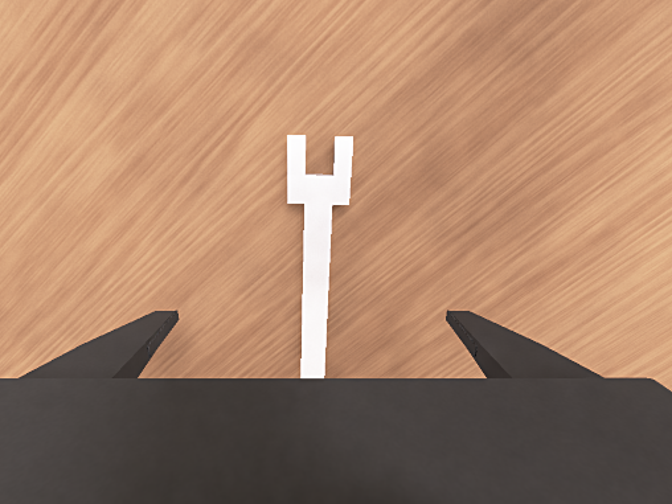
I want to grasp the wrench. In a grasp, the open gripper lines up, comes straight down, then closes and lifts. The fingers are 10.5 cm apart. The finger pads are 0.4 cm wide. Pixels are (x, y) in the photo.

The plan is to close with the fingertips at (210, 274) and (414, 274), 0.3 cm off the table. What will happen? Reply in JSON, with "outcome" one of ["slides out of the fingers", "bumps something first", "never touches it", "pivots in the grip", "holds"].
{"outcome": "holds"}
